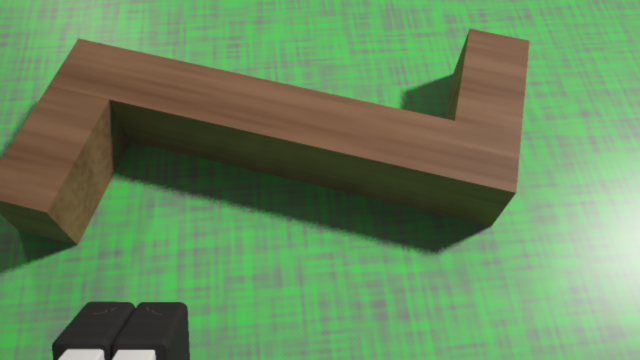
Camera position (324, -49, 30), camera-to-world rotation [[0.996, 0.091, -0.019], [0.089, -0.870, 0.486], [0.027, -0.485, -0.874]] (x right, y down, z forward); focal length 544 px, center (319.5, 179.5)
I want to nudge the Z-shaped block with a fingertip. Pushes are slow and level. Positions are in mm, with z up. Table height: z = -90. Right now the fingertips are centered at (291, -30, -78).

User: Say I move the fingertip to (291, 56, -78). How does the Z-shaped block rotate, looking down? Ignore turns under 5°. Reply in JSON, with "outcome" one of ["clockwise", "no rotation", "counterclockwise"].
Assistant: {"outcome": "clockwise"}

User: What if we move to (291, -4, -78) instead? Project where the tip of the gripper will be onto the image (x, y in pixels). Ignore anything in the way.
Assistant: (171, 229)

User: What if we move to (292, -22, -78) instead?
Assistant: (152, 314)
